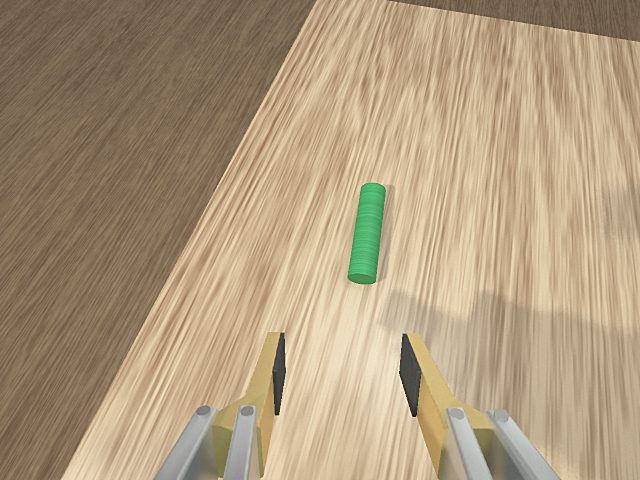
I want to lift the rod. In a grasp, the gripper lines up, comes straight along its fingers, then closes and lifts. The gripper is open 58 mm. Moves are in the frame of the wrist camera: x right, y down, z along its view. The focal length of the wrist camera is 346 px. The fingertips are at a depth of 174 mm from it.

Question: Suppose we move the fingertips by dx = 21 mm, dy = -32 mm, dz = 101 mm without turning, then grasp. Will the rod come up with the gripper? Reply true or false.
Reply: false
